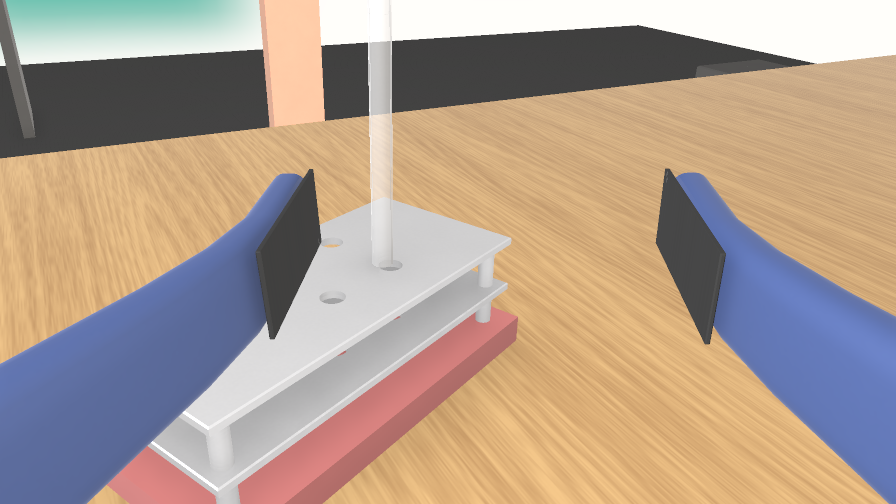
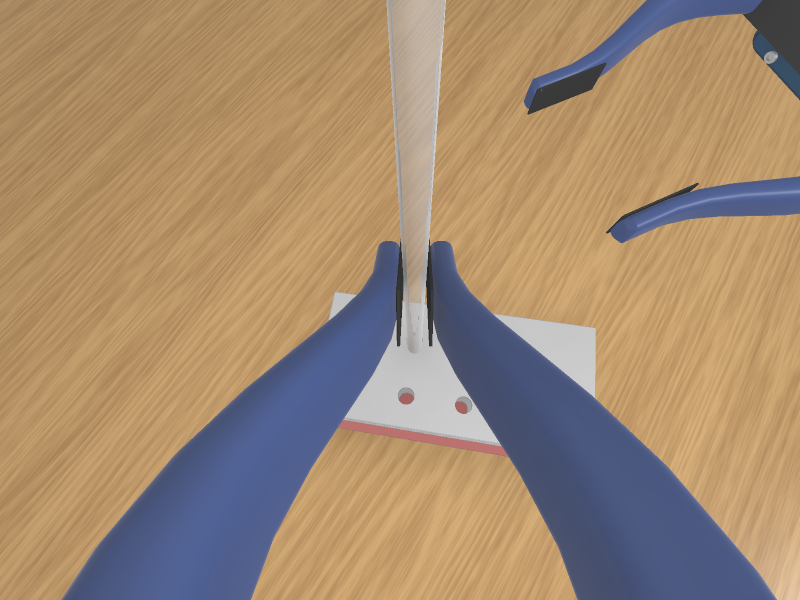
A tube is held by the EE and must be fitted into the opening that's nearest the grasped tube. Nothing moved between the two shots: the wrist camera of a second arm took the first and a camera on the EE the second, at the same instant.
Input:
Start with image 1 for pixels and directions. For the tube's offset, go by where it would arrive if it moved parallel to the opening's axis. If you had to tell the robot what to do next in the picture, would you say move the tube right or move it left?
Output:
I'd say move it right.

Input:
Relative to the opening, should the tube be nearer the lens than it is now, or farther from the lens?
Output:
Nearer

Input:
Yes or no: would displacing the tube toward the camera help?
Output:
Yes
